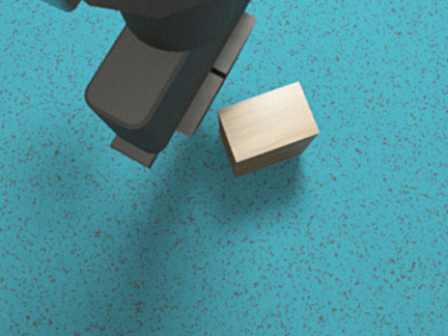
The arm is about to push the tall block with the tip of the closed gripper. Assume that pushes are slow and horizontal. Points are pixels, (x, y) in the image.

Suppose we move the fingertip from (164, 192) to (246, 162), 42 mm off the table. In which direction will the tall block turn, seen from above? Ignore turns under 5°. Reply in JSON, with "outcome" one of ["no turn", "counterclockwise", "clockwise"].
{"outcome": "counterclockwise"}
